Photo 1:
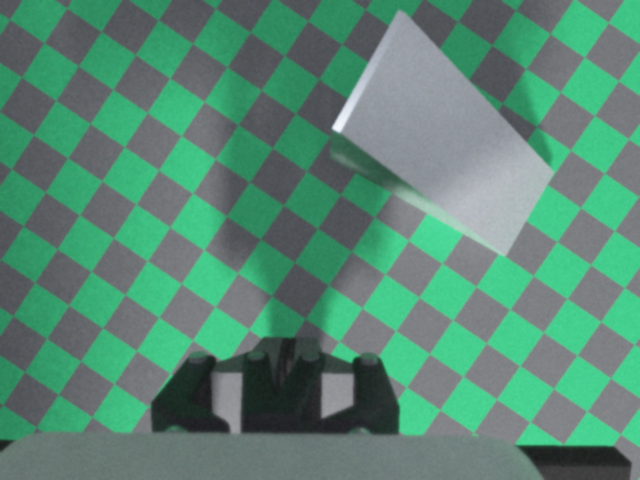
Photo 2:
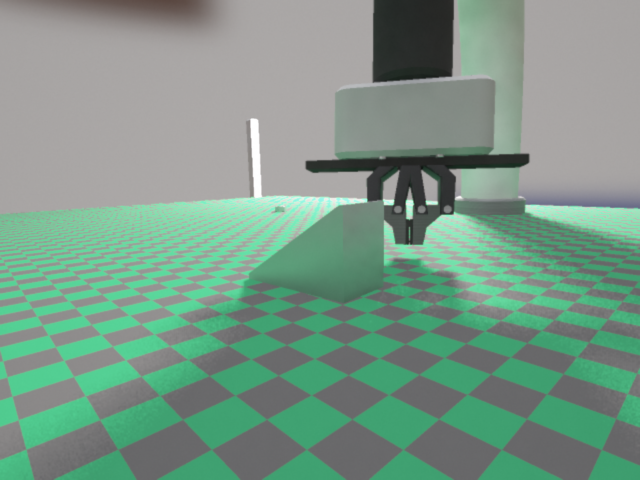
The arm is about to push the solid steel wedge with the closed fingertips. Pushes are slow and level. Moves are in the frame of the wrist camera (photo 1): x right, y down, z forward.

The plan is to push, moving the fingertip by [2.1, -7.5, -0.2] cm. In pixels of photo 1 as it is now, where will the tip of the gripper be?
[357, 131]

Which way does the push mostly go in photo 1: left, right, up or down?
up

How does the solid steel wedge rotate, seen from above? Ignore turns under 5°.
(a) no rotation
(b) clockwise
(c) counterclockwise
b
